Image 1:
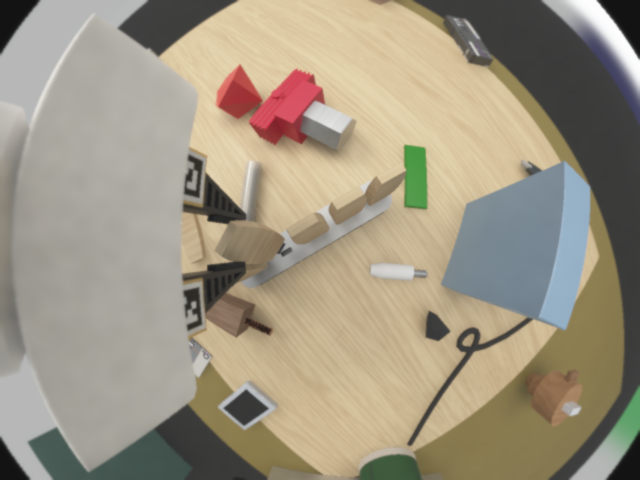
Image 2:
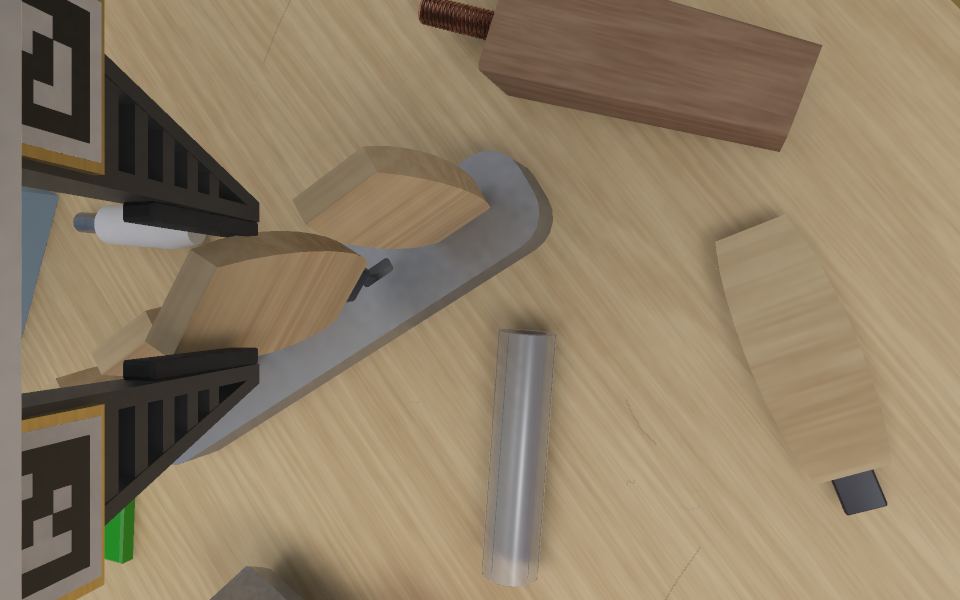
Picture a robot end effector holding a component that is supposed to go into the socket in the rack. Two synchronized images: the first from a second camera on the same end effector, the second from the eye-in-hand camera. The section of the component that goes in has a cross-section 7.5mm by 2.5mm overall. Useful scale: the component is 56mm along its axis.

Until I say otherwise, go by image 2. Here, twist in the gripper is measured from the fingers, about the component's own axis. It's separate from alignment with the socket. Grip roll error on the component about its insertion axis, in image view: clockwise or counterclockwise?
clockwise
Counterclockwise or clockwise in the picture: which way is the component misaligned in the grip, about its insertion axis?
clockwise
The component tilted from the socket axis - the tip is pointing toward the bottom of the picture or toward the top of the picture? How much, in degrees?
2° up
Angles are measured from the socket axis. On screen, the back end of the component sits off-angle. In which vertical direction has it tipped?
Down
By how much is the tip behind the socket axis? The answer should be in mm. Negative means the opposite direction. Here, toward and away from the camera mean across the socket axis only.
-0.9
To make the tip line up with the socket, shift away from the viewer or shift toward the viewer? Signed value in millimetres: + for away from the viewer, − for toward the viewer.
0.9
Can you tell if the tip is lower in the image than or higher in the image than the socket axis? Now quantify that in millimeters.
2.3 mm lower
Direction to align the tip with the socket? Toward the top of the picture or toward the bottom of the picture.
up
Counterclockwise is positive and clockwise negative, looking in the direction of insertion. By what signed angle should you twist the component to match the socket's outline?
-27°
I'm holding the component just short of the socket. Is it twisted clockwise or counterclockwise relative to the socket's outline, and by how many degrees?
Counterclockwise, 27 degrees.
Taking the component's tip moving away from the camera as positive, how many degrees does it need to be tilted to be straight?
-7°
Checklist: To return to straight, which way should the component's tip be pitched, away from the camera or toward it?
The tip should be pitched 7° toward the camera.
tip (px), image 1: x=281, y=248
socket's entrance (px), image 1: x=286, y=251
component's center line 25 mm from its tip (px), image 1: x=262, y=245
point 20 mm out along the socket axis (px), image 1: x=277, y=251
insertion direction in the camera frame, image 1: [0.11, 0.03, 0.99]
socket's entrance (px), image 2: x=376, y=272
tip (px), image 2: x=357, y=283
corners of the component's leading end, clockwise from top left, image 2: x=361, y=264, x=371, y=271, x=354, y=302, x=344, y=295
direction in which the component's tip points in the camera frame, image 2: [0.21, -0.07, 0.97]
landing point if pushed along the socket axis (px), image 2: x=380, y=283
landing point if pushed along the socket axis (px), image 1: x=285, y=248
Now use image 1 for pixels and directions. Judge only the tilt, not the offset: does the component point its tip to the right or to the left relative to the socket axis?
right
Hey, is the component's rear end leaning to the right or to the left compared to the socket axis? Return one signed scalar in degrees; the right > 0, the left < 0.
-7
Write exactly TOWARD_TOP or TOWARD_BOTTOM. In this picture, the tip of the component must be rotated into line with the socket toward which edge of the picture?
TOWARD_TOP
